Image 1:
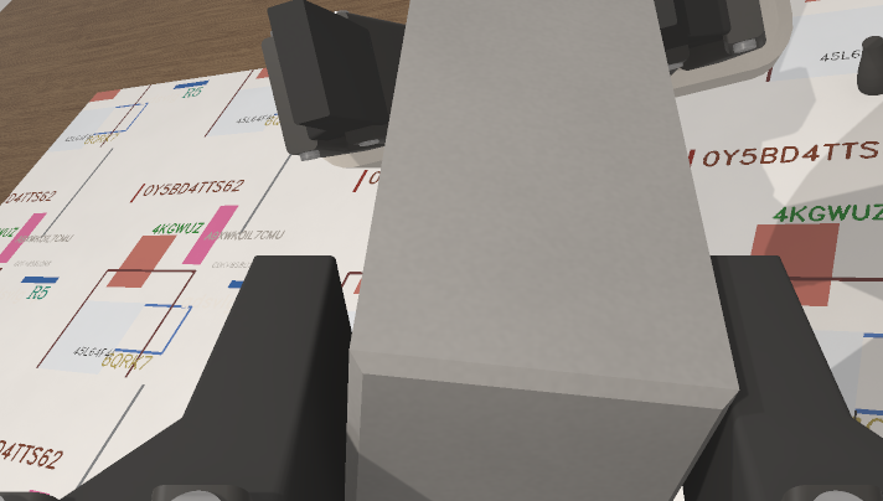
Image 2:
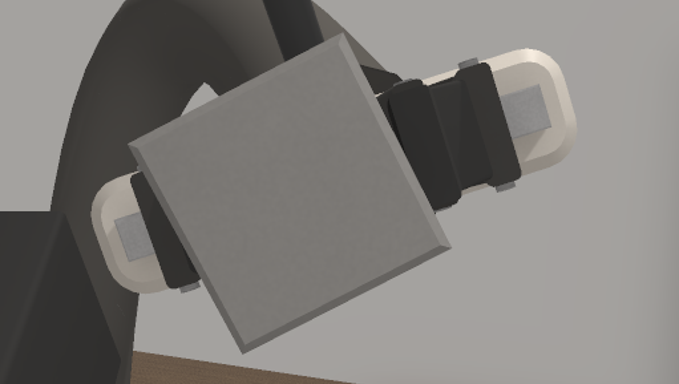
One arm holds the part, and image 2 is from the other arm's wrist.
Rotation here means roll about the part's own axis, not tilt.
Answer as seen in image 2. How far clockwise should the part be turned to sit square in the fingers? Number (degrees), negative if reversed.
9
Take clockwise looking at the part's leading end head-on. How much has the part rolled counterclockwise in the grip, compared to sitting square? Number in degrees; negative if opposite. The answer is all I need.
9
